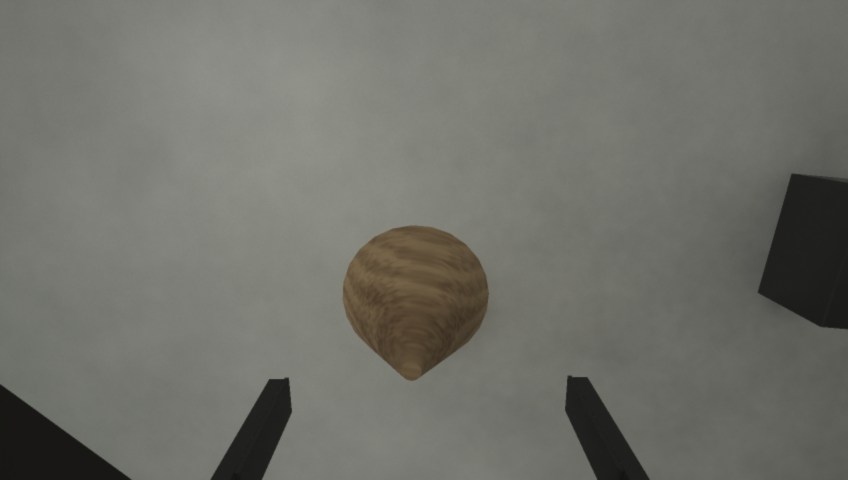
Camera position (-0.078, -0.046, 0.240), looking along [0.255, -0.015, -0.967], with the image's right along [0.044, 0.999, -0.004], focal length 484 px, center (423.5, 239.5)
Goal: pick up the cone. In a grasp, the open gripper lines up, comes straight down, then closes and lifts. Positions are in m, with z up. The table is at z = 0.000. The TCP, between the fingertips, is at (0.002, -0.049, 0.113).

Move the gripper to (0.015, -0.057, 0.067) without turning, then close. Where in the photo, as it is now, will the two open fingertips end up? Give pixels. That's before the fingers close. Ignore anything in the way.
(304, 355) and (509, 354)

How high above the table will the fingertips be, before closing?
0.067 m

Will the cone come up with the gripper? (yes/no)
yes

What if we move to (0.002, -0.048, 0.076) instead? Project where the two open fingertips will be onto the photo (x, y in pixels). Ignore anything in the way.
(320, 337) and (539, 336)

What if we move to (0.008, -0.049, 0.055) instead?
(330, 328) and (526, 326)

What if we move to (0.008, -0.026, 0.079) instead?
(378, 352) and (600, 350)

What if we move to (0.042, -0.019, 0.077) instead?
(403, 429) and (613, 428)

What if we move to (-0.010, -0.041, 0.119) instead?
(308, 363) and (602, 361)

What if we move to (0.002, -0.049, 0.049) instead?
(331, 309) and (523, 307)
